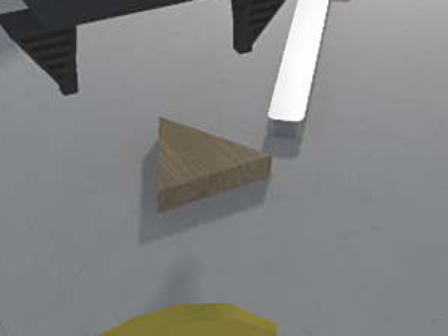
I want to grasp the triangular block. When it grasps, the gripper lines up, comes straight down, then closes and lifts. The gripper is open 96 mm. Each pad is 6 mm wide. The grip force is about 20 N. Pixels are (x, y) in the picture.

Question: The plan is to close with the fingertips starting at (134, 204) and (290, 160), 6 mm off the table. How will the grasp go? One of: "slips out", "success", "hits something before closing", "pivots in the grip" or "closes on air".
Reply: success
